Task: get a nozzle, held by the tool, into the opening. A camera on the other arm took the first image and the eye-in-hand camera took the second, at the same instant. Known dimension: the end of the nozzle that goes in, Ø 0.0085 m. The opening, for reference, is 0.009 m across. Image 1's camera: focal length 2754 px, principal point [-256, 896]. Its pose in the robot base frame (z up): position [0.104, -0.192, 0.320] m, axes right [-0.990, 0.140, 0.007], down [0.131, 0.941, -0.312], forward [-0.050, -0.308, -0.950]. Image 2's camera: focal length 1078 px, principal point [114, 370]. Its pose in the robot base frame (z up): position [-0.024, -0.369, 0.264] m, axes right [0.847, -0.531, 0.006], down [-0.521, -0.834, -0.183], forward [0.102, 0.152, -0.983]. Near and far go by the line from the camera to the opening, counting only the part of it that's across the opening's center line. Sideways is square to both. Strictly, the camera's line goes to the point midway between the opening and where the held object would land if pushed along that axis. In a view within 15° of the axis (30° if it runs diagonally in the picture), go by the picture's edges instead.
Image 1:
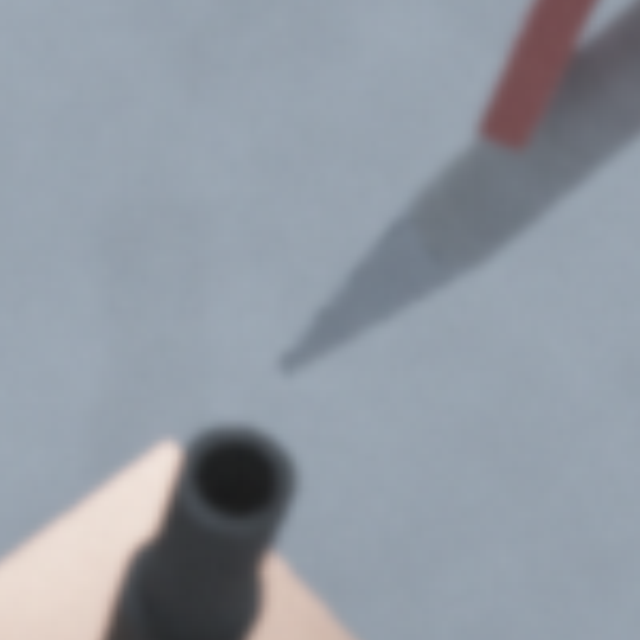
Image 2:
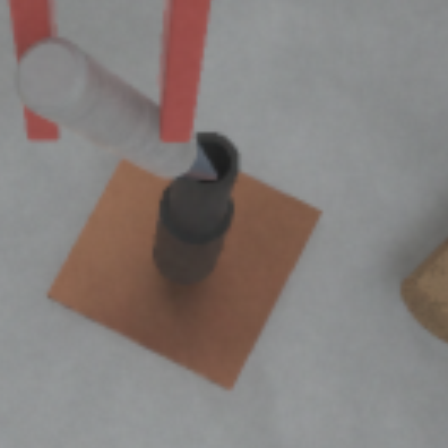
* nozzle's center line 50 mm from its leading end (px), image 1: [621, 82]
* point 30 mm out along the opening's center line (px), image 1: [293, 331]
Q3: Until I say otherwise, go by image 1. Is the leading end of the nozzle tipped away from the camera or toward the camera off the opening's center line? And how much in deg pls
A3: toward, 11 degrees
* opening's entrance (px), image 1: [236, 478]
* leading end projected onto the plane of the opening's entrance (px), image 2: [207, 197]
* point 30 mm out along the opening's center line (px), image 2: [224, 95]
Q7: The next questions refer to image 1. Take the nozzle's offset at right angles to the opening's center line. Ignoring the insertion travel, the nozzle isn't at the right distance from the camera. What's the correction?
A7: Bring it closer to the camera.
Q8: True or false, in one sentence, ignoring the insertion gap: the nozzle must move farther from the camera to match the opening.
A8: False, it must not move farther from the camera.
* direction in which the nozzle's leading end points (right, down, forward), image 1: [-0.40, 0.31, 0.86]
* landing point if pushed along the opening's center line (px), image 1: [263, 422]
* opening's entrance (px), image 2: [208, 161]
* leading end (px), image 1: [284, 367]
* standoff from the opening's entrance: 11 mm
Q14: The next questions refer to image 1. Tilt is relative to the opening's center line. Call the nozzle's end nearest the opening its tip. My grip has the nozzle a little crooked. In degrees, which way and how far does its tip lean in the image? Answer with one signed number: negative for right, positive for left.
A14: 20°
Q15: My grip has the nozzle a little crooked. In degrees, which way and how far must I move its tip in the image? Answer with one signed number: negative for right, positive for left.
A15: -20°
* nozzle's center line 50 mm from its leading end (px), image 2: [122, 120]
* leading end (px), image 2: [212, 176]
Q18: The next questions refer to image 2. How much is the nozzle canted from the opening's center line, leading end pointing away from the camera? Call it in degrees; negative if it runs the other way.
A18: +16
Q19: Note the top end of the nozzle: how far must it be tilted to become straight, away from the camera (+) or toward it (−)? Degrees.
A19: 16°
